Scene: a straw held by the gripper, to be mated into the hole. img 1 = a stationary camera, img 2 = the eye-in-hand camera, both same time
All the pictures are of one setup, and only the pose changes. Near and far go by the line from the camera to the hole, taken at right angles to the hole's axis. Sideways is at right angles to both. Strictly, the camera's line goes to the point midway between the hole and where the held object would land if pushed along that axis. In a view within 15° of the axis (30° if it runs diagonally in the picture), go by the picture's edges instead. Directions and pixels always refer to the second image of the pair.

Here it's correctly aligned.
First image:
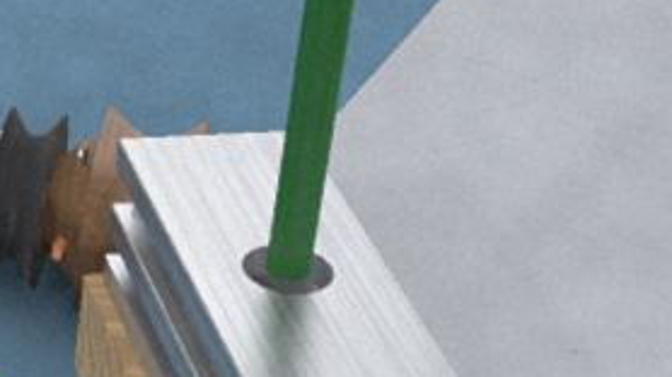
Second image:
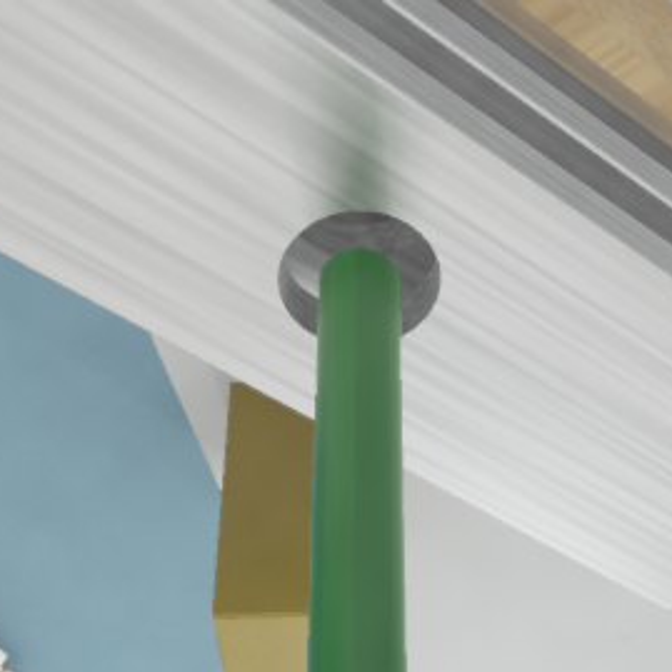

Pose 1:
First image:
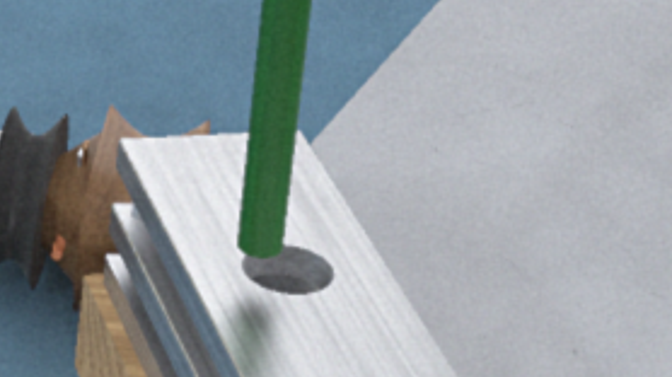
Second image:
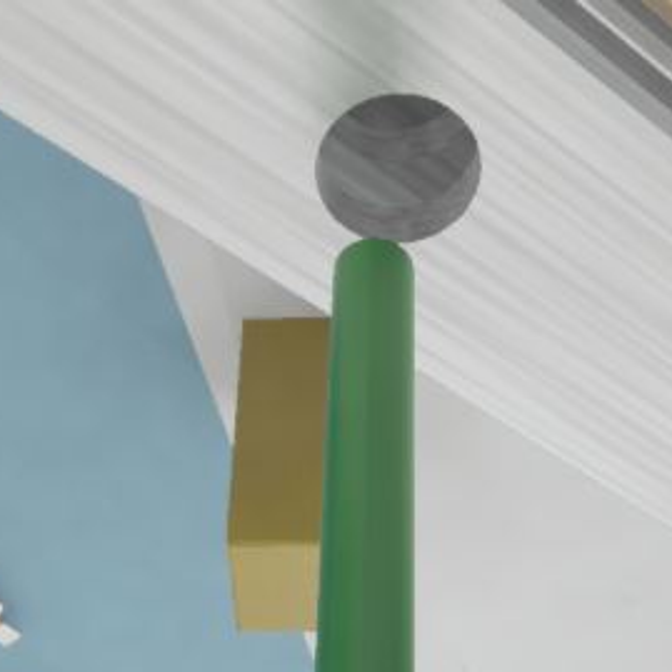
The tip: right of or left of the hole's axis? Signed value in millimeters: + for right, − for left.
-3
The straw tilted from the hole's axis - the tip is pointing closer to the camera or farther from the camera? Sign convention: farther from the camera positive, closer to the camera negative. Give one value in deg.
-1.8
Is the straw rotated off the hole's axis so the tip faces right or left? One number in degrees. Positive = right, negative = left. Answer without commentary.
+1.0
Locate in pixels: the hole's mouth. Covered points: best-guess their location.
(398, 171)
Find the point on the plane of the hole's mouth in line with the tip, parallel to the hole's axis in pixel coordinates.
(373, 231)

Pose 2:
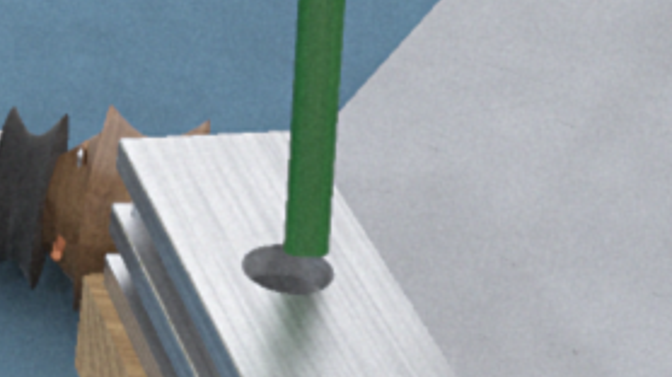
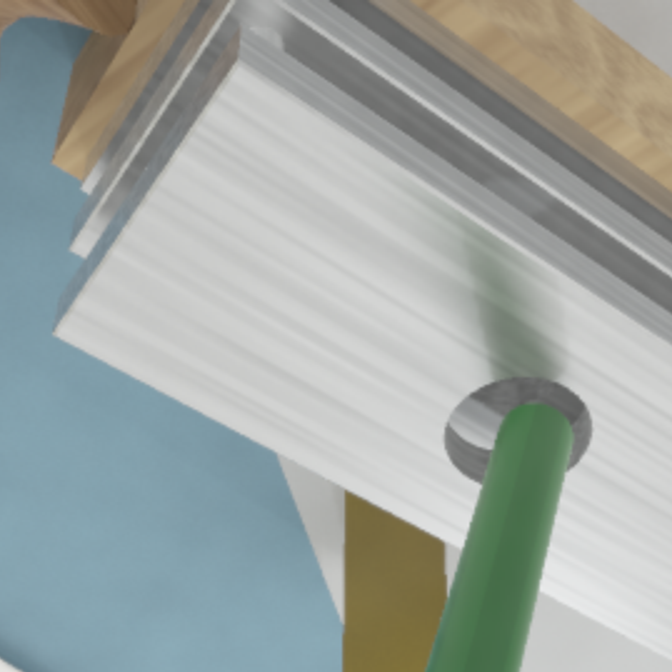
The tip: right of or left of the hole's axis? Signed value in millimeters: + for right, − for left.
+2
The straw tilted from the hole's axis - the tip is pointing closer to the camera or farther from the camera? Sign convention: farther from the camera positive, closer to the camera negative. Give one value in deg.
+12.9
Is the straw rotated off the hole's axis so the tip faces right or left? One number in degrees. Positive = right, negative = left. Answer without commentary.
+10.7
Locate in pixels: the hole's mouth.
(517, 435)
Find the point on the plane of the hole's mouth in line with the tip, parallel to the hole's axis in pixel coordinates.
(533, 416)

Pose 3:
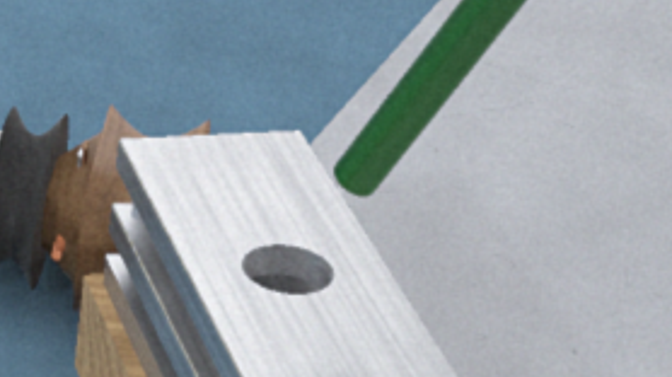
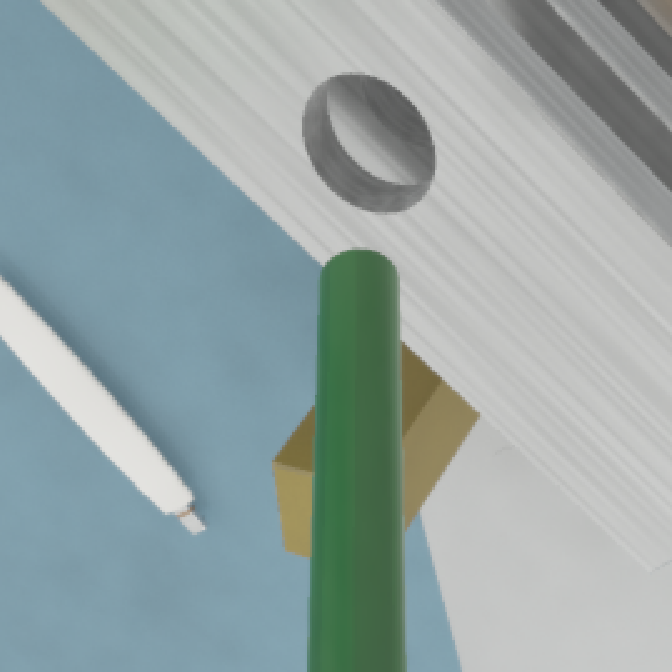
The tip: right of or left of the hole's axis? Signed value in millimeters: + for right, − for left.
+9
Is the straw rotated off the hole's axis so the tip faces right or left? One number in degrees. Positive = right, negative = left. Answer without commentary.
-22.0
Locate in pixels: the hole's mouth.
(367, 146)
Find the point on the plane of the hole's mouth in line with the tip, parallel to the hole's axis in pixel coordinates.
(451, 163)
